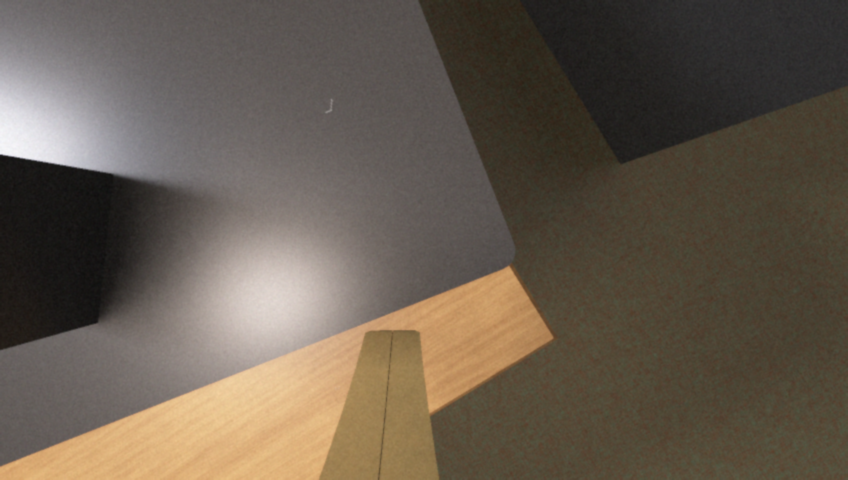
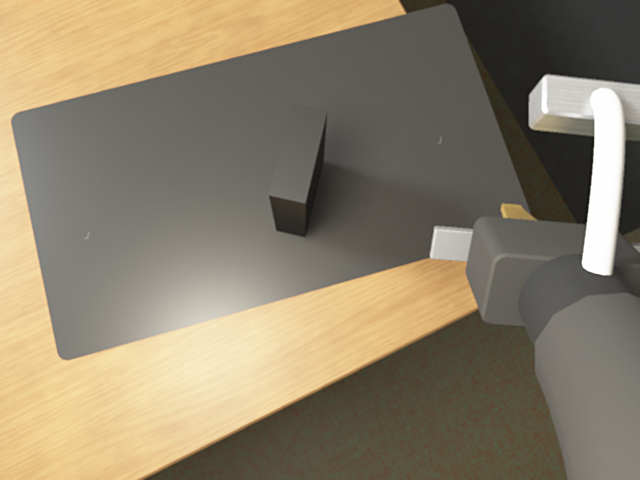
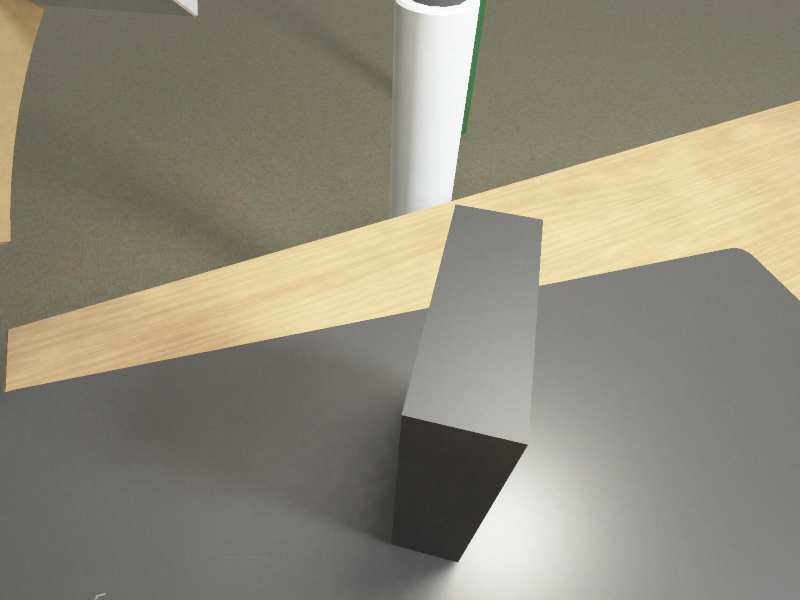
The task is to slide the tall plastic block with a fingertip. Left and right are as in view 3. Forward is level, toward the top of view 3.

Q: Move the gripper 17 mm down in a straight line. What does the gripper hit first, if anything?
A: Nothing
